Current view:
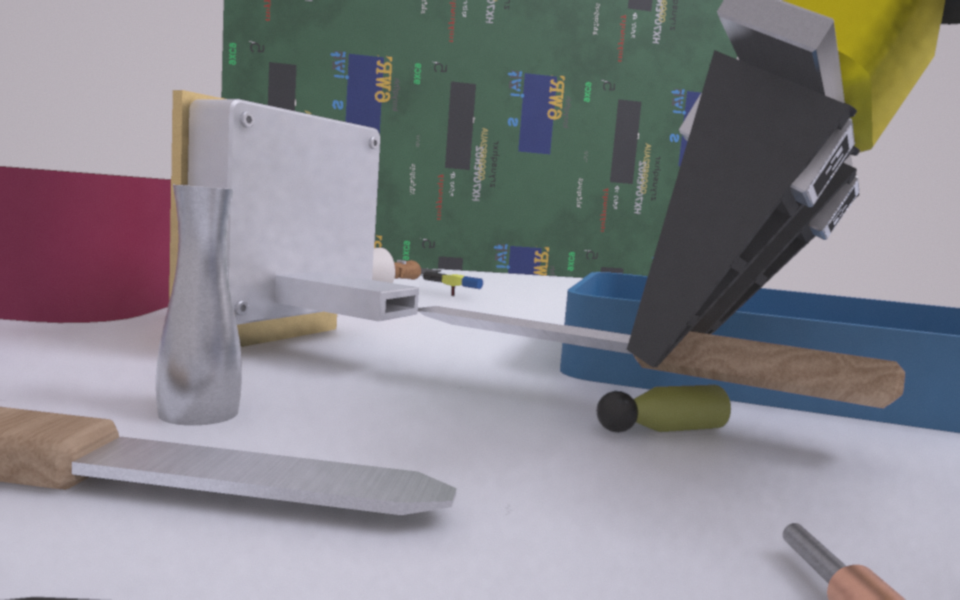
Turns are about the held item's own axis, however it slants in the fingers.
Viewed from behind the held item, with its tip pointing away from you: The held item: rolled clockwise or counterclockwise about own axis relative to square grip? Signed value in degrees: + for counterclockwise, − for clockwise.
-14
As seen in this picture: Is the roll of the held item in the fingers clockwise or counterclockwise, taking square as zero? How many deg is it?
14° clockwise
